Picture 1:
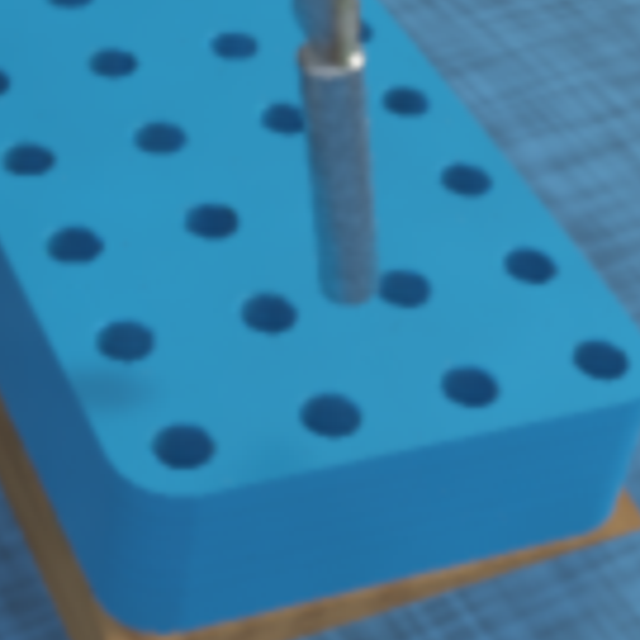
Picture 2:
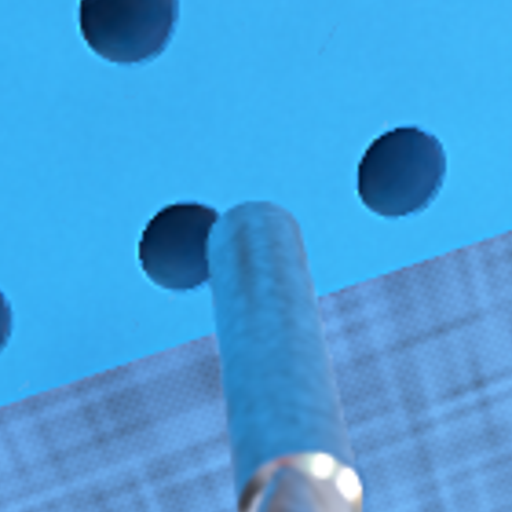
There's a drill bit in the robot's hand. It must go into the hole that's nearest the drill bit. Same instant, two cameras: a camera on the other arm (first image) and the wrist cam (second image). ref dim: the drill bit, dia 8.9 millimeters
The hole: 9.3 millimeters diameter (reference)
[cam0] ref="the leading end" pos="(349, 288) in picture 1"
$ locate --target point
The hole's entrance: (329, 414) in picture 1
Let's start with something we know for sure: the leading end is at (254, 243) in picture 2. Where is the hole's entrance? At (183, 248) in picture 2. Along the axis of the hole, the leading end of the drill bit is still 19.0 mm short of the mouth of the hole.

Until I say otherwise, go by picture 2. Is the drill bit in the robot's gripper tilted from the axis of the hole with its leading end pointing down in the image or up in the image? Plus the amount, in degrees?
Up, 5 degrees
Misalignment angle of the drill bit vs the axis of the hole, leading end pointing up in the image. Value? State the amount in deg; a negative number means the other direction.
5
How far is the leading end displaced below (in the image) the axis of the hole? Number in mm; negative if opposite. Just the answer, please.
-6.8
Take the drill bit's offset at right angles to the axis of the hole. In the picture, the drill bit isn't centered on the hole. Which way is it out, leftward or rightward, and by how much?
Rightward, 1.4 mm
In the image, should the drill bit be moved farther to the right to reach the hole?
No
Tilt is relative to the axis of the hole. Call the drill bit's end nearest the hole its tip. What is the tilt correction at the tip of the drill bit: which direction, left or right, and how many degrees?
Left, 13°
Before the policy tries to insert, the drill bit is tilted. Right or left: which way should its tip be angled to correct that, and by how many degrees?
Left, 13 degrees
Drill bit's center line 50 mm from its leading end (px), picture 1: (327, 24)
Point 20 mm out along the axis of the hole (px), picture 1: (349, 314)
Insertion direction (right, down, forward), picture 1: [-0.09, 0.65, 0.75]
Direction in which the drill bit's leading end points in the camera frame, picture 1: [0.12, 0.56, 0.82]
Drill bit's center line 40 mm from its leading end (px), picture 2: (293, 472)
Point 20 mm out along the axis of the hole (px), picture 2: (239, 318)
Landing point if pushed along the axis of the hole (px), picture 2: (198, 182)
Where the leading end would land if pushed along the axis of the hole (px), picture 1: (331, 383)
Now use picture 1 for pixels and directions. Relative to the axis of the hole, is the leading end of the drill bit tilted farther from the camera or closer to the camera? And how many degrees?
Farther, 9 degrees
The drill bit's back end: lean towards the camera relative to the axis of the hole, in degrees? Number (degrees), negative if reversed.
9
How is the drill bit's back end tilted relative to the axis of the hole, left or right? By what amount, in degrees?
Left, 11 degrees
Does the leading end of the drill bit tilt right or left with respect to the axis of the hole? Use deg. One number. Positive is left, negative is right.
-11
